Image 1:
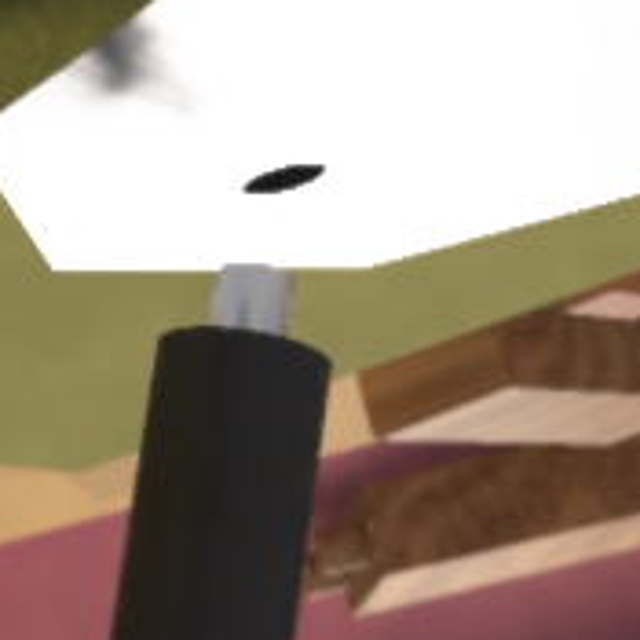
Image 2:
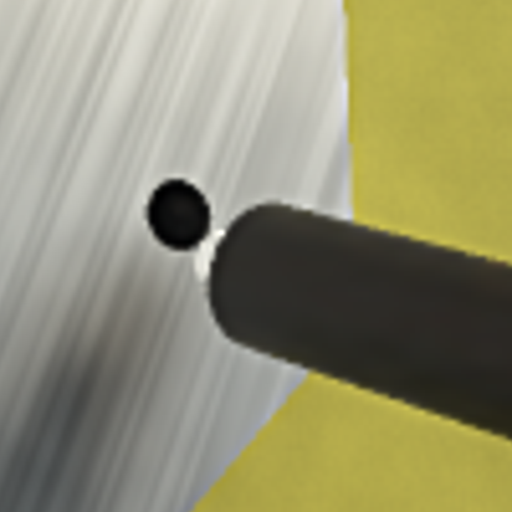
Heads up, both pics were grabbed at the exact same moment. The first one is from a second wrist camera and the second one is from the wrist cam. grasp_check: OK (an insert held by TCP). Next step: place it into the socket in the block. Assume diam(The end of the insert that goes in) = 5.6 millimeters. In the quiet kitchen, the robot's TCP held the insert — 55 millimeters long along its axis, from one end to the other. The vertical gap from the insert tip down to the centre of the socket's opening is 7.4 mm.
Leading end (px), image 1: (257, 273)
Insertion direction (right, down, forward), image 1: [-0.25, -0.93, 0.26]
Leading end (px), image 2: (219, 261)
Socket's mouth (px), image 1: (284, 179)

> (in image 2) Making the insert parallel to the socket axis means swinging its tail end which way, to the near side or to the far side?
Near side
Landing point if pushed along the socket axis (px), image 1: (231, 177)
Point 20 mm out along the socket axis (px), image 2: (293, 174)
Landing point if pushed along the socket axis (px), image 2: (178, 273)
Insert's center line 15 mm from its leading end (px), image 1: (226, 477)

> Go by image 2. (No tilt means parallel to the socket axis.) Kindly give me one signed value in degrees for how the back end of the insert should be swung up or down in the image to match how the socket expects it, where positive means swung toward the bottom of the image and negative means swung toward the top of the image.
-22°

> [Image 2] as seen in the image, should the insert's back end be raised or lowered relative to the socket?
it should be raised.
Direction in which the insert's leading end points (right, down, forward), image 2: [-0.58, -0.08, 0.81]
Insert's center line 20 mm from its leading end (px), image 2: (380, 310)
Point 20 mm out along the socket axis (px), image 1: (354, 438)

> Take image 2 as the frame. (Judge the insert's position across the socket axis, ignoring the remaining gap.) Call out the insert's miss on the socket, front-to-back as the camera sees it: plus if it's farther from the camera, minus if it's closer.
-2 mm

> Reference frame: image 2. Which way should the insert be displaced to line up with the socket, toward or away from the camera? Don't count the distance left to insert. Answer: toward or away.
away
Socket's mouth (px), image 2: (179, 215)

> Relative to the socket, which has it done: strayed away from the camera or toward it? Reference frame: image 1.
toward

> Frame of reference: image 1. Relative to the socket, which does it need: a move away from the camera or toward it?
away
